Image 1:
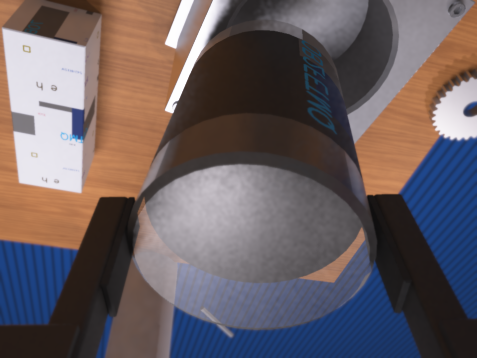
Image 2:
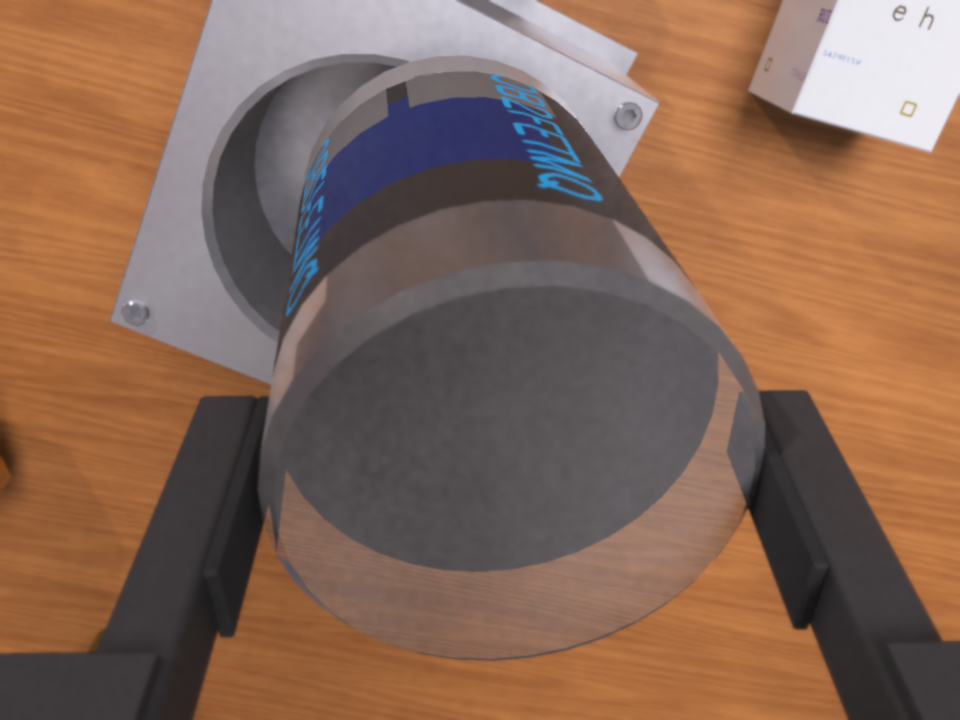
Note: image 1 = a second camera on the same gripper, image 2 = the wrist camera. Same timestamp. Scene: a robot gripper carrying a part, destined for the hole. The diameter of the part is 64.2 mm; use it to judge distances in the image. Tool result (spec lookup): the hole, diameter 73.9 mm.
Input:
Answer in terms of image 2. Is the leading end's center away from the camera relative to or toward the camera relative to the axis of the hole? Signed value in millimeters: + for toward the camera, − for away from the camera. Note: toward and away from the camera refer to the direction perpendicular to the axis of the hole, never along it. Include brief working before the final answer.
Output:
Image 2: leading end at [453, 205], hole at [367, 226]
Image 1: leading end at [263, 93], hole at [308, 57]
Let g be the gap along the axis, d the offset away from image 2's camera, and s the offset to the right in image 2
s ≈ 17.9 mm
In image 2 it looks -10.7 mm out along the axis: 0.31 g + 0.94 d - 0.13 s = -10.7
In image 1 it looks 8.9 mm out along the axis: 0.5 g - 0.72 d - 0.48 s = 8.9
Solving: g = 15.0 mm, d = -13.9 mm
=> 13.9
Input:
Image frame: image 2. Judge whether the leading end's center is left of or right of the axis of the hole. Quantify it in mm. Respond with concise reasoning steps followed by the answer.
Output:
Leading end at [453, 205], hole at [367, 226]
Gap along the axis ≈ 15.0 mm
Pushed straight in, it lands at [453, 188]
Its miss has a component of 76.4 px right
Scale that way ≈ 4.28 px/mm
Offset = 76.4 / 4.28 = 17.9 mm
=> Right, 17.9 mm
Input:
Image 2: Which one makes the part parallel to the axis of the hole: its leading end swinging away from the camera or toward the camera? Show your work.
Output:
Leading end at [453, 205]
50 mm back along its center line: [478, 318]
If it were straight, that would be at [448, 286]
The difference has a component of 26.2 px away from the camera
At about 5.58 px/mm, that's 26.2 / 5.58 = 4.7 mm
Its back end leans asin(4.7 / 50) = 5° that way, so its leading end points toward the camera
=> Away
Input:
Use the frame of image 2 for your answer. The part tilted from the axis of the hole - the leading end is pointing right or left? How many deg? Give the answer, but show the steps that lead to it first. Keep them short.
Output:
Leading end at [453, 205]
50 mm back along its center line: [478, 318]
If it were straight, that would be at [448, 286]
The difference has a component of 37.3 px right
At about 5.95 px/mm, that's 37.3 / 5.95 = 6.3 mm
Its back end leans asin(6.3 / 50) = 7° that way, so its leading end points left
=> Left, 7°
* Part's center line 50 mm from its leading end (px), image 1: [257, 158]
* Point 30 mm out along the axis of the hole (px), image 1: [318, 94]
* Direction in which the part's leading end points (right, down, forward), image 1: [0.08, -0.60, 0.79]
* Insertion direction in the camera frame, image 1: [-0.01, -0.70, 0.72]
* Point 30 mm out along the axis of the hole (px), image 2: [352, 268]
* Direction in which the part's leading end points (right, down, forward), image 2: [-0.11, -0.53, 0.84]
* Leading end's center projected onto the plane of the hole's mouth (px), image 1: [261, 75]
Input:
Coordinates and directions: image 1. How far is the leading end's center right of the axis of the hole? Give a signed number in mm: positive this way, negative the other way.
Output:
-22.2
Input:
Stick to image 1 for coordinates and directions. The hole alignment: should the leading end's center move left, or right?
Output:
Right
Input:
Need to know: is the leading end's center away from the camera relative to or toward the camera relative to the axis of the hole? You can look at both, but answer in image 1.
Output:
Away
